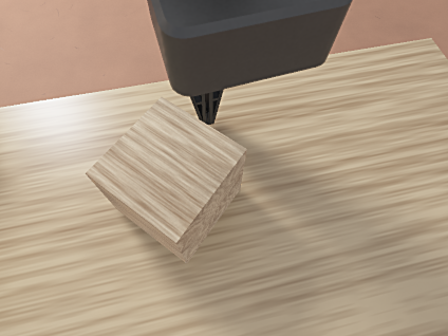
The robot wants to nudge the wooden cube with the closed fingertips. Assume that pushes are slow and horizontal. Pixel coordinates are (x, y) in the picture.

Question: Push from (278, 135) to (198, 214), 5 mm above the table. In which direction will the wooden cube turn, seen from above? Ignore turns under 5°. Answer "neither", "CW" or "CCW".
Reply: CW
